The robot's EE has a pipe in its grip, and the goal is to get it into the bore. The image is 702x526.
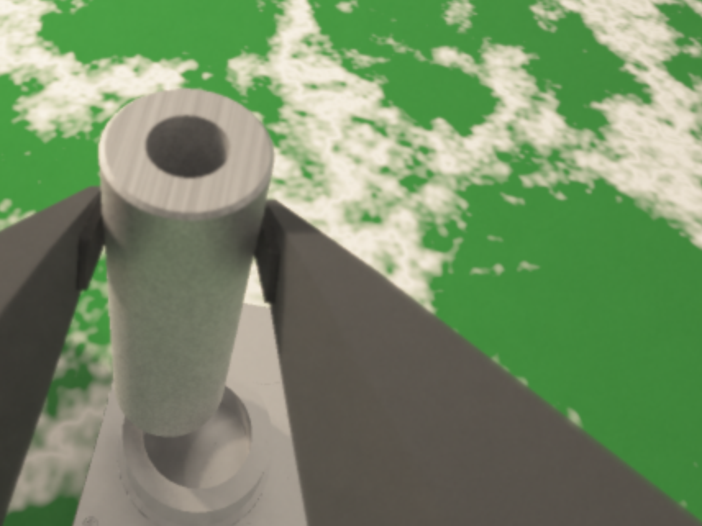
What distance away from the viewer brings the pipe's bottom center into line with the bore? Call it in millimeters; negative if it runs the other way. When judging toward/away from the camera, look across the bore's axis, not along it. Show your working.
Bottom at x=169, y=380, bore at x=197, y=430
Gap along the axis ≈ 15.2 mm
Pushed straight in, it lands at x=168, y=400
Its miss has a component of 26.9 px away from the viewer
Scale that way ≈ 3.11 px/mm
Offset = 26.9 / 3.11 = 8.6 mm
Answer: -8.6
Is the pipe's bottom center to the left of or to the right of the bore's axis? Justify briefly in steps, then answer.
Bottom at x=169, y=380, bore at x=197, y=430
Gap along the axis ≈ 15.2 mm
Pushed straight in, it lands at x=168, y=400
Its miss has a component of 32.1 px to the left
Scale that way ≈ 3.1 px/mm
Offset = 32.1 / 3.1 = 10.4 mm
Answer: Left
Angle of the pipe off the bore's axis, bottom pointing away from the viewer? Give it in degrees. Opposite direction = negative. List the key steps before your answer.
If it were straight, the pipe would be seen about 24° from end-on
It's seen about 23° from end-on
Its rear end leans 24 - 23 = 1° toward the viewer, so its bottom points away from the viewer
Answer: 1
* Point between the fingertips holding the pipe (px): x=182, y=213
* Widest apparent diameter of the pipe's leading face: 110 px
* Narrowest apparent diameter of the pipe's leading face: 107 px
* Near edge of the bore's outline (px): x=192, y=488
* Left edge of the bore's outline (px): x=143, y=424
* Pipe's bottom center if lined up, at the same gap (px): x=200, y=411
